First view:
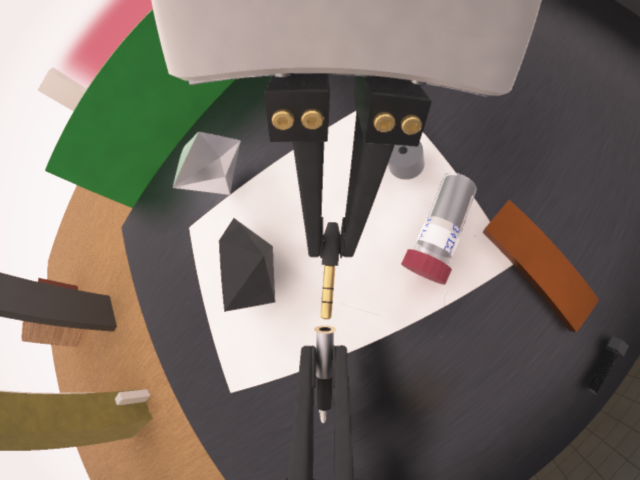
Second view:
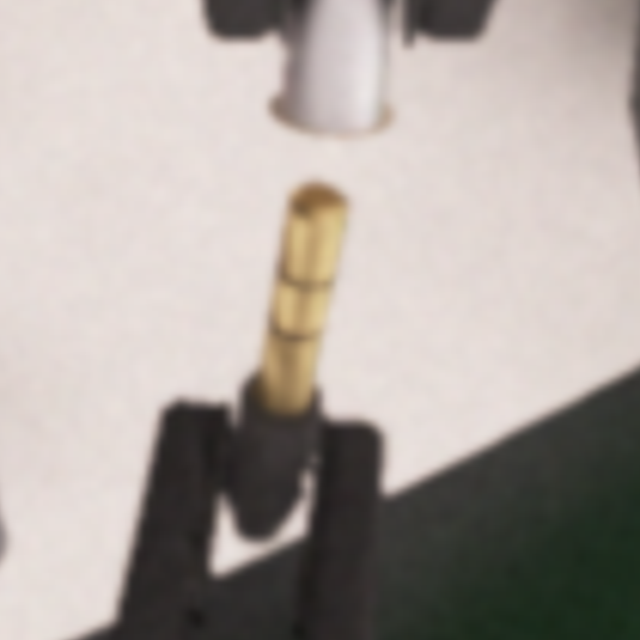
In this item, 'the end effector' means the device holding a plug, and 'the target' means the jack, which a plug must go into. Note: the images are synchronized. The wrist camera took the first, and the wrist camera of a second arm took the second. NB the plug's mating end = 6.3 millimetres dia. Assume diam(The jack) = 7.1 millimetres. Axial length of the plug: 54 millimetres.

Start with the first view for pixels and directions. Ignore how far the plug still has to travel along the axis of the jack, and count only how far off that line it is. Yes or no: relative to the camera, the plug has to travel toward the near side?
No
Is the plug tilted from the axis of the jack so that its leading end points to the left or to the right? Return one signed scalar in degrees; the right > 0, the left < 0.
-4
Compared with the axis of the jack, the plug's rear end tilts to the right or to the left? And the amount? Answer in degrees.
Right, 4°
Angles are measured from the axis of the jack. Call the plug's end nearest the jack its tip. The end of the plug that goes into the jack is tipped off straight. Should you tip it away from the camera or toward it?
away
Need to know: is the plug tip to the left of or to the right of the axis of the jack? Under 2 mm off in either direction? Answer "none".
none
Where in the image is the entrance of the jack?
(325, 329)
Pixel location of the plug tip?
(325, 319)
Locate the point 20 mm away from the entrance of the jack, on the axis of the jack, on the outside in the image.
(325, 295)
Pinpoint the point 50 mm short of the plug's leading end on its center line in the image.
(332, 230)
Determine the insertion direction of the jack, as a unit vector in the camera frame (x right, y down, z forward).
[0.00, 1.00, 0.06]
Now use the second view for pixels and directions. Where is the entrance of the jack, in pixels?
(330, 110)
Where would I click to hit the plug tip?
(320, 195)
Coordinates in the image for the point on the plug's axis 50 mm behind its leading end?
(260, 505)
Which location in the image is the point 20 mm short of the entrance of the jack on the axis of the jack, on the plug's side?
(314, 288)
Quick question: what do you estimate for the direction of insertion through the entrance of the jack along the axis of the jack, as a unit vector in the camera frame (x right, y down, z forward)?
[0.07, -0.95, -0.32]
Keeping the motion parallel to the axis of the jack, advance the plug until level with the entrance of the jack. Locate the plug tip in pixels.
(326, 124)
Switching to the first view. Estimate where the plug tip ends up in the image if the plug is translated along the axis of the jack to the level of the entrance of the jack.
(325, 331)
